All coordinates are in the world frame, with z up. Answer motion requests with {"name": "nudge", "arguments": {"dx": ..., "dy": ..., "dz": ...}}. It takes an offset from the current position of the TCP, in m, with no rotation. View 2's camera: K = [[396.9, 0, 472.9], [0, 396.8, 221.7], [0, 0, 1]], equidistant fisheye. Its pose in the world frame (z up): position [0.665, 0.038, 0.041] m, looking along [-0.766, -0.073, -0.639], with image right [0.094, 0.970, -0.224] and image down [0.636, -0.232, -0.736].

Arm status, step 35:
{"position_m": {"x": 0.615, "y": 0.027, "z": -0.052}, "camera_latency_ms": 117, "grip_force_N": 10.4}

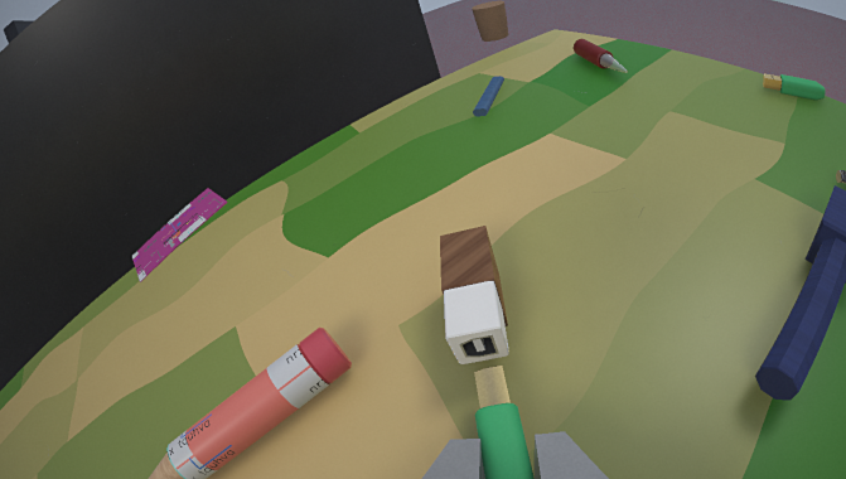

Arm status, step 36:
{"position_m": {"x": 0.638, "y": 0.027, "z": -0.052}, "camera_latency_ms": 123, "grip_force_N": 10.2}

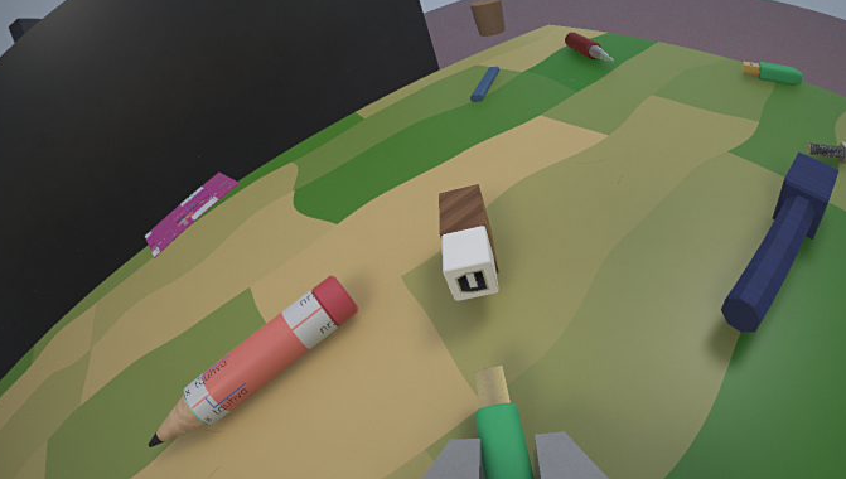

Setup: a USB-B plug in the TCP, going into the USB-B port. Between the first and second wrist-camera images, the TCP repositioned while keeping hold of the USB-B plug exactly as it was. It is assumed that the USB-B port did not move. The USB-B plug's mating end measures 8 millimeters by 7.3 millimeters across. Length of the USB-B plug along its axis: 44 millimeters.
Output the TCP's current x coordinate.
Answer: 0.638

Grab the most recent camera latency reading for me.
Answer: 123 ms

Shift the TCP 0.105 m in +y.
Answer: {"name": "nudge", "arguments": {"dx": 0.000, "dy": 0.105, "dz": 0.000}}
